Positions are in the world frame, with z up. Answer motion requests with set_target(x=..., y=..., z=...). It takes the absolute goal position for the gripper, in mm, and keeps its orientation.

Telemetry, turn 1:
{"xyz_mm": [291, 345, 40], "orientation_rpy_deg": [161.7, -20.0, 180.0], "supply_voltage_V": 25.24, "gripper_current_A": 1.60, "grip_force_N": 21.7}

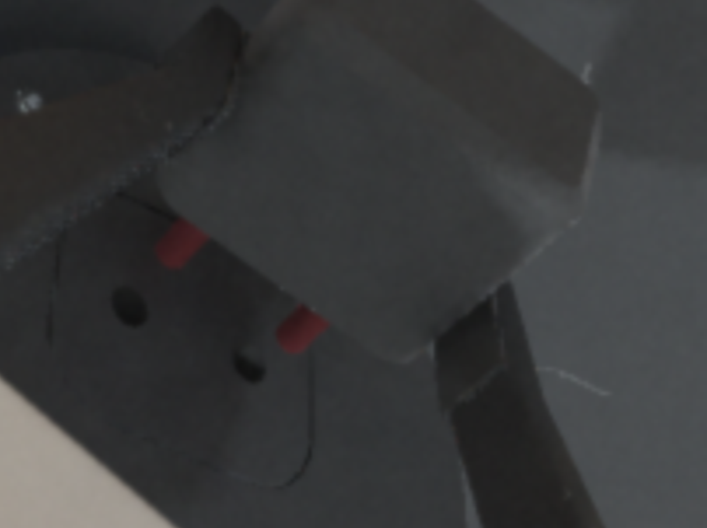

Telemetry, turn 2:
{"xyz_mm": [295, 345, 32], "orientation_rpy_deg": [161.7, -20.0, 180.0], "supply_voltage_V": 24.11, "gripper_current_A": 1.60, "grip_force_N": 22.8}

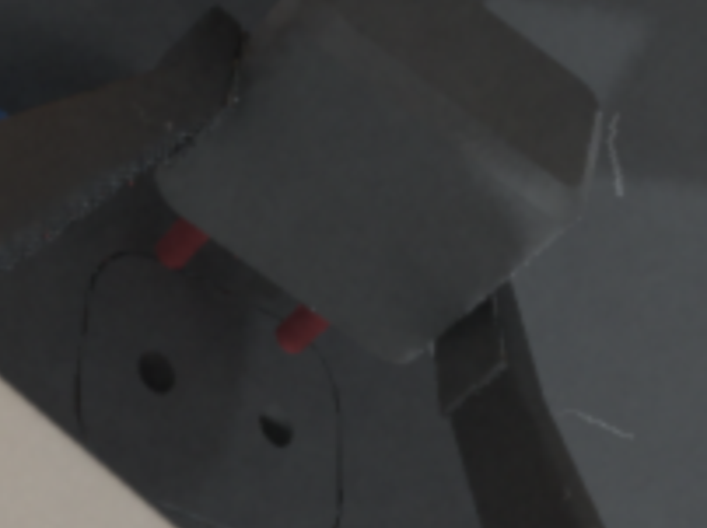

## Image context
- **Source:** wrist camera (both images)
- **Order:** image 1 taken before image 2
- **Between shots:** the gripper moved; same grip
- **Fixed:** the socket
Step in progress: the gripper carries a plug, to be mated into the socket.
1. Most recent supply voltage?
24.11 V
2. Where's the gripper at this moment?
[295, 345, 32]
